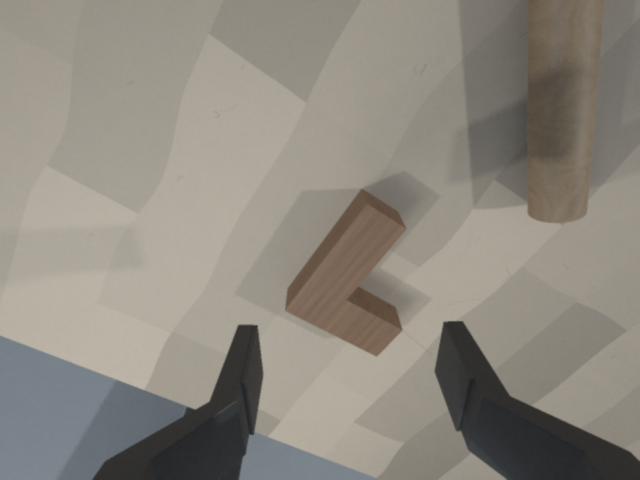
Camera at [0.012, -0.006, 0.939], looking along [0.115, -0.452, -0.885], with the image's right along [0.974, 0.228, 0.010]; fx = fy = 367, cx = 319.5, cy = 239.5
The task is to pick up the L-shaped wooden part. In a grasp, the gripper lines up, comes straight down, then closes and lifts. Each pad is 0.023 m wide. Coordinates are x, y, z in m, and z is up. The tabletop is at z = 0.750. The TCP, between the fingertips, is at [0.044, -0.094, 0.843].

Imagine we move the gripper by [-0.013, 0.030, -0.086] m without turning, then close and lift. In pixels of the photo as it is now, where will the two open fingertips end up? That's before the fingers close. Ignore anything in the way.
[267, 182] and [387, 180]

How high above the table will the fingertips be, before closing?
0.007 m

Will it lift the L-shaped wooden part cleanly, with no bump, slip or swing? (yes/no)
no

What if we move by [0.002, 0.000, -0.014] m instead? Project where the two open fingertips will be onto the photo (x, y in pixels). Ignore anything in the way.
[271, 324] and [433, 321]

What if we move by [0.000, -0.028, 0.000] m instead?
[249, 403] and [411, 400]
